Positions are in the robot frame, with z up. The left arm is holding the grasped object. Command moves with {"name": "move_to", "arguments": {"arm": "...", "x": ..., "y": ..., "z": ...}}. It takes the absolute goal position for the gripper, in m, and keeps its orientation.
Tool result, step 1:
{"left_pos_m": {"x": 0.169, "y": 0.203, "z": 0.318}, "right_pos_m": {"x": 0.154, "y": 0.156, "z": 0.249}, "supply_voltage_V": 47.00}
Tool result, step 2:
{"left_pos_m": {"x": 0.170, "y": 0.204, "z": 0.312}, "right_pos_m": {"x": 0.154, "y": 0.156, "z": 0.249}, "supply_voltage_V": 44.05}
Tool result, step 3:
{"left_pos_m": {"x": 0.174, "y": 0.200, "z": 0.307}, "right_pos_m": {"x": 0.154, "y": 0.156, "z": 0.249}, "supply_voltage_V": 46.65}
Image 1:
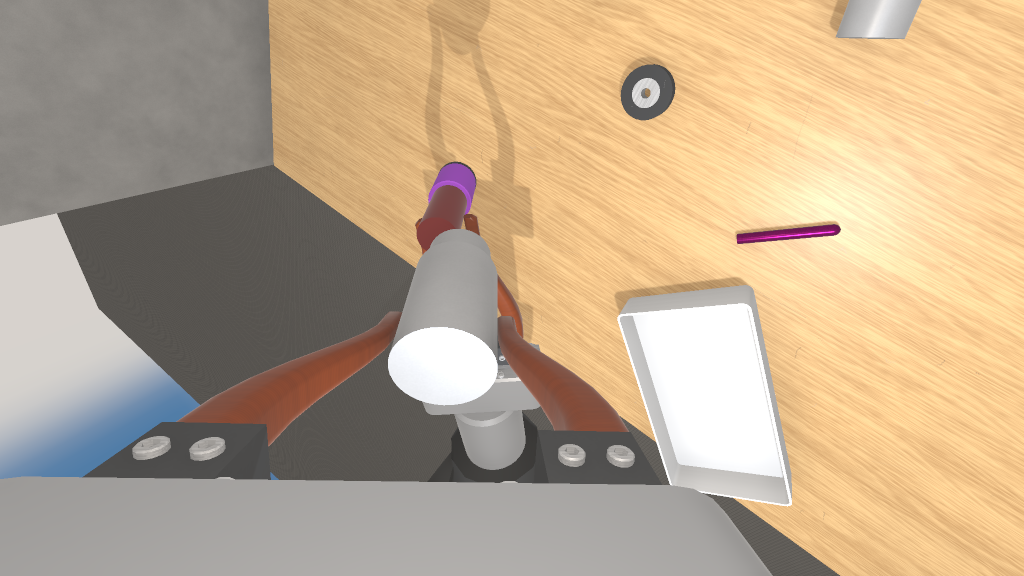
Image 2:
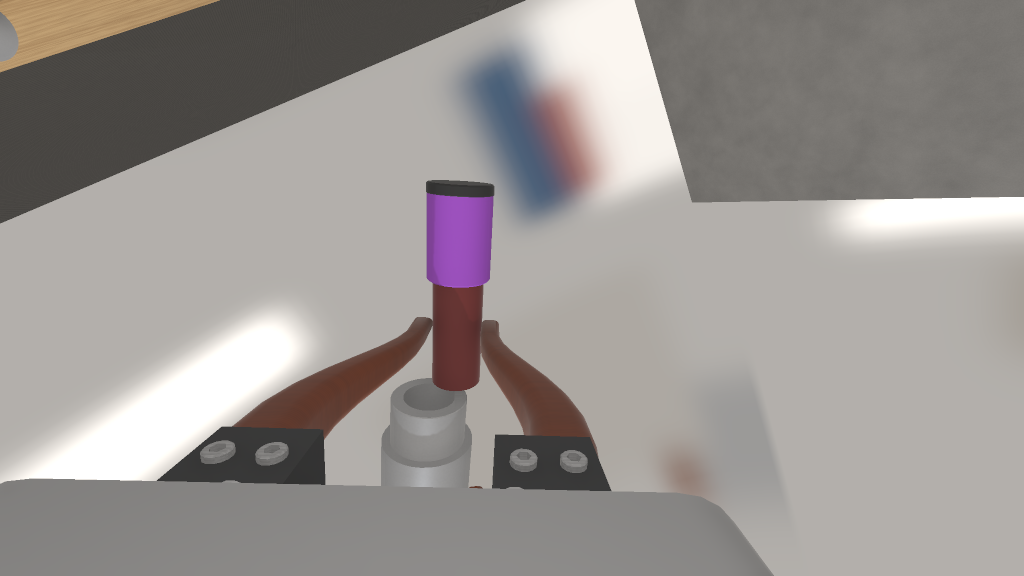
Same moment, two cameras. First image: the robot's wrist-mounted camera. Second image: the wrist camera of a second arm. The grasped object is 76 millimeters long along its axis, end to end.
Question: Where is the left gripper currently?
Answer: {"x": 0.174, "y": 0.200, "z": 0.307}
